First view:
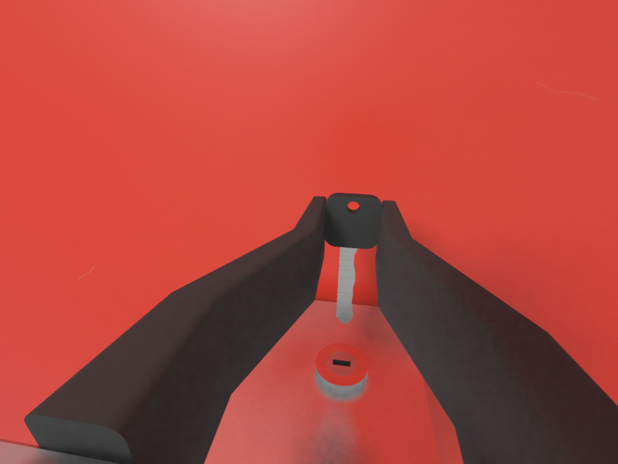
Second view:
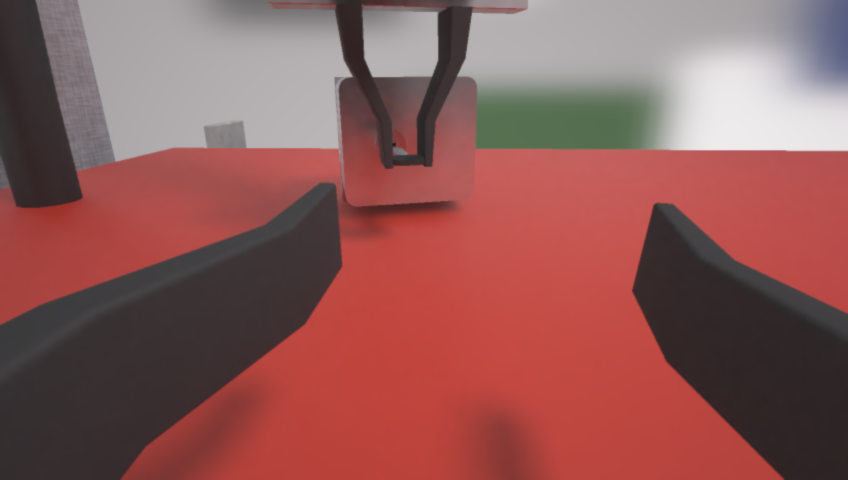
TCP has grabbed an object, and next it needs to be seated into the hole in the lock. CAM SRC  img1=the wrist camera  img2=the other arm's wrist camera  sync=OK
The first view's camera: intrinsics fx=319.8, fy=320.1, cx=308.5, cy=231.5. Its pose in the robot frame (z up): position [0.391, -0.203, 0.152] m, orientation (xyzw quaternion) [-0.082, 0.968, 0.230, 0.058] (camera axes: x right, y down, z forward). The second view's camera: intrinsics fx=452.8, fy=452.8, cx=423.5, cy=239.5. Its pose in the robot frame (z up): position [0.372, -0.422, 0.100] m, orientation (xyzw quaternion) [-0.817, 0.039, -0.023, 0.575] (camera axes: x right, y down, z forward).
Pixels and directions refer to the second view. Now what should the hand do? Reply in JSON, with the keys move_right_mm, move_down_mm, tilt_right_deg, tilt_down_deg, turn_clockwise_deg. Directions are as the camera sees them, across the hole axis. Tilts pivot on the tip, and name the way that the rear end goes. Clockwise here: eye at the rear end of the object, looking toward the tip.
{"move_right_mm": 0.0, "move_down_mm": 0.0, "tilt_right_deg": 0, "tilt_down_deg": 0, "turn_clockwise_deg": 0}
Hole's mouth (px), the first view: [341, 363]
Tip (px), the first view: [344, 321]
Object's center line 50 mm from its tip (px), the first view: [353, 199]
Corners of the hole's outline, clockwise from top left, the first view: [333, 359], [350, 361], [350, 366], [332, 364]
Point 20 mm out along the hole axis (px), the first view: [344, 326]
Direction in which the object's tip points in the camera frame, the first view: [-0.01, 0.90, 0.44]
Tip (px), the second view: [395, 149]
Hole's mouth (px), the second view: [390, 144]
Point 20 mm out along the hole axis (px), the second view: [395, 148]
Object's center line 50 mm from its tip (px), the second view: [409, 162]
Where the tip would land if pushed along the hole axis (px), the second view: [390, 144]
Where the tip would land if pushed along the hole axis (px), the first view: [341, 363]

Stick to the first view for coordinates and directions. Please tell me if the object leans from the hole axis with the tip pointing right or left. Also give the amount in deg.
0 deg
